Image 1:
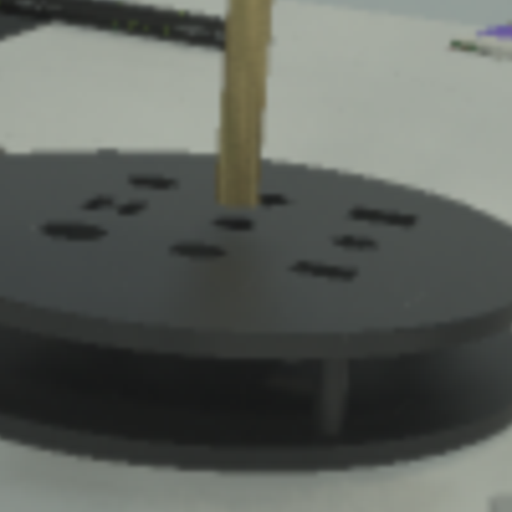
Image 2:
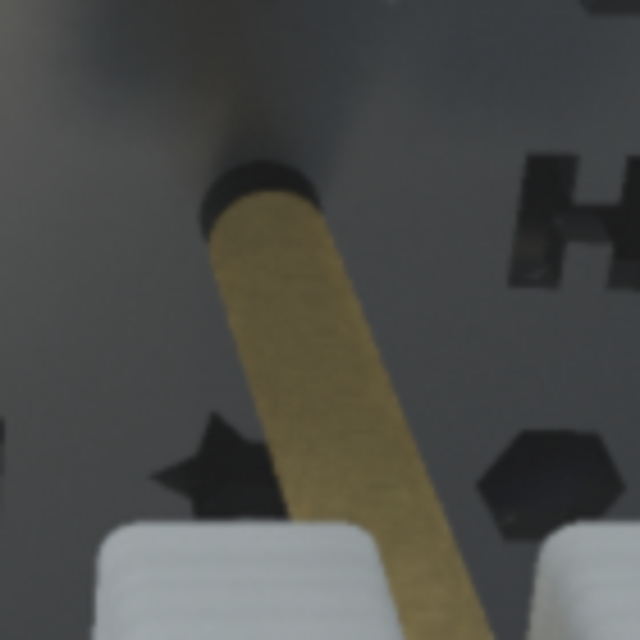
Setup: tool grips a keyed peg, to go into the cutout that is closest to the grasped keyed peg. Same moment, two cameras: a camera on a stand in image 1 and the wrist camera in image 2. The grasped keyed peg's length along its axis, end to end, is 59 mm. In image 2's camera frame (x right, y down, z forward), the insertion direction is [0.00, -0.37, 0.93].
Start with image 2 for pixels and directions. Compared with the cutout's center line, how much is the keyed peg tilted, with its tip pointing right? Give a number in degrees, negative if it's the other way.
-1
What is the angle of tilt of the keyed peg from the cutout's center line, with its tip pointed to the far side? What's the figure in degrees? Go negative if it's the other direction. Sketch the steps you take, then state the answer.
If it were straight, the keyed peg would be seen about 32° from end-on
It's seen about 30° from end-on
Its back end leans 32 - 30 = 2° to the near side, so its tip points to the far side
Answer: 2
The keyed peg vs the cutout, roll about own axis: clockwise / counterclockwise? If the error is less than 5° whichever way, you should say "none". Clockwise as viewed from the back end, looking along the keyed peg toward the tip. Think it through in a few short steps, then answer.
Across its tip, its midline runs from (209, 245) to (329, 245)
Matched to the cutout, that would run from (209, 244) to (328, 247)
So it's rolled about 2° counterclockwise
Answer: none
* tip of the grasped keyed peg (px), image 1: (236, 201)
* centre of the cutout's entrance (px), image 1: (233, 224)
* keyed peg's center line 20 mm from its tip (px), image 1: (243, 90)
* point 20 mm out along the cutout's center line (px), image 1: (243, 112)
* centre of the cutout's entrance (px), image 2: (260, 214)
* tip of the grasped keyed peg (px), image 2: (269, 245)
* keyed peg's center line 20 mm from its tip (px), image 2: (328, 411)
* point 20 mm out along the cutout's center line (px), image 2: (315, 384)
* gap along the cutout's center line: 4.1 mm
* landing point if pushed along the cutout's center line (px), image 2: (259, 213)
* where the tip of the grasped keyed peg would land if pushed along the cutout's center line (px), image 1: (234, 224)
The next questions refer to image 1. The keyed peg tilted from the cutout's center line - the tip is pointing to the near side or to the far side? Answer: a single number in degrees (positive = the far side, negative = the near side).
2
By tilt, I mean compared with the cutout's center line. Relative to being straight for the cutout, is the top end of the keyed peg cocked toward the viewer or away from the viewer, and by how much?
Toward the viewer, 2°
